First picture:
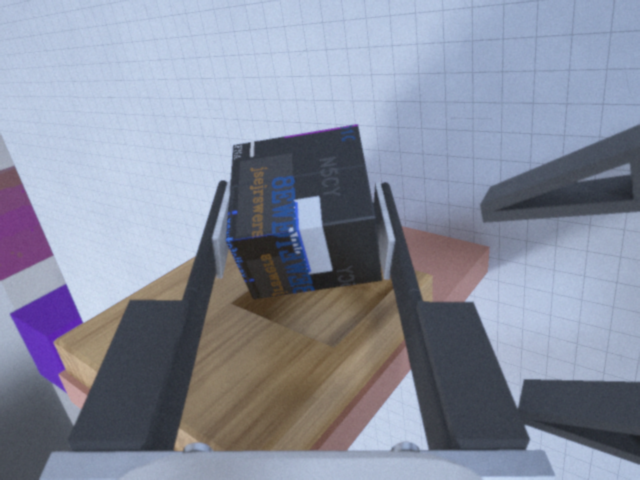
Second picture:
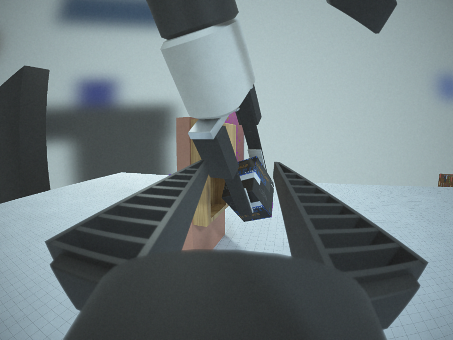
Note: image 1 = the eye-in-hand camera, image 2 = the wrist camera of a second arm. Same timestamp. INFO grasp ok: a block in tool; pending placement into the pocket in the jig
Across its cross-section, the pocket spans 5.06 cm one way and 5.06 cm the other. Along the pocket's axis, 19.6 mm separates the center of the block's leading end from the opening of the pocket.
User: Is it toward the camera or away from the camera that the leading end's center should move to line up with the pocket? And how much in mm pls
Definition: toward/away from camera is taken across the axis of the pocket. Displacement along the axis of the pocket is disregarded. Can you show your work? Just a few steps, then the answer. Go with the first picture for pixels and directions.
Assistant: The first picture: leading end at (313,241), pocket at (319,289)
The second picture: leading end at (236,193), pocket at (219,189)
Let g be the gap along the axis, d the offset away from the first picture's camera, and s the offset to the right in the first picture
s ≈ -0.1 mm
In the first picture it looks 18.6 mm out along the axis: 0.83 g + 0.56 d = 18.6
In the second picture it looks 2.3 mm across the axis (down is positive): 0.56 d + 0.83 s = 2.3
Solving: g = 19.5 mm, d = 4.3 mm
Answer: 4.3 mm toward
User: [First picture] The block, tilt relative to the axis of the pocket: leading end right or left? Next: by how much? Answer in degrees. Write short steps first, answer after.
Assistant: Leading end at (313,241)
30 mm back along its center line: (299,186)
If it were straight, that would be at (305,169)
The difference has a component of 7.6 px left
At about 2.84 px/mm, that's 7.6 / 2.84 = 2.7 mm
Its tail end leans asin(2.7 / 30) = 5° that way, so its leading end points right
Answer: 5° right
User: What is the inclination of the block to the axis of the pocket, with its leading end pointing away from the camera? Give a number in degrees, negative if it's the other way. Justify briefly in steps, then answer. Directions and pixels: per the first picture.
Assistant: If it were straight, the block would be seen about 61° from end-on
It's seen about 41° from end-on
Its tail end leans 61 - 41 = 20° toward the camera, so its leading end points away from the camera
Answer: 20
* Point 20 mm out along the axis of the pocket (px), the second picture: (236,191)
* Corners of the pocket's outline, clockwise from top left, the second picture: (210,170), (226,164), (226,204), (210,218)
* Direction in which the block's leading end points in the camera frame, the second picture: [-0.84, 0.25, 0.49]
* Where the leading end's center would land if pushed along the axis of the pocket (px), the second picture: (219,191)
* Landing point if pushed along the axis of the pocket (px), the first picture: (318,283)
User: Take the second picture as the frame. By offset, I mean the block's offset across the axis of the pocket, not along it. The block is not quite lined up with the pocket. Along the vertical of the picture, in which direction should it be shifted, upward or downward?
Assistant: Upward
